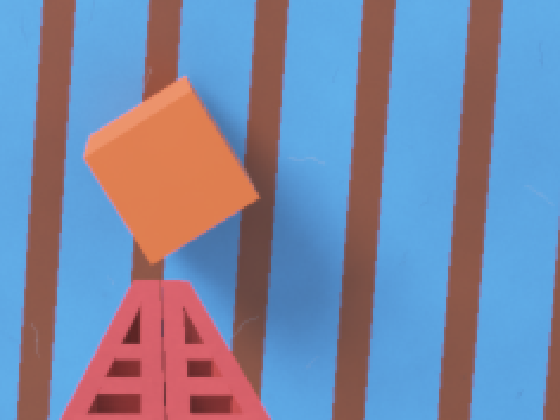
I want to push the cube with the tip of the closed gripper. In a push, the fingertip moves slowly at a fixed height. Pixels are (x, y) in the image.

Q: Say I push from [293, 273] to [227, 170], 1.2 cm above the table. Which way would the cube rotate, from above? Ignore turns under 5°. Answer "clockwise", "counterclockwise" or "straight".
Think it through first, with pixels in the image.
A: In the image, it goes mostly up.
The center of mass is at [169, 165].
The push's line passes right of the center of mass.
Pushing up, right of the center of mass, turns it counterclockwise.
Answer: counterclockwise
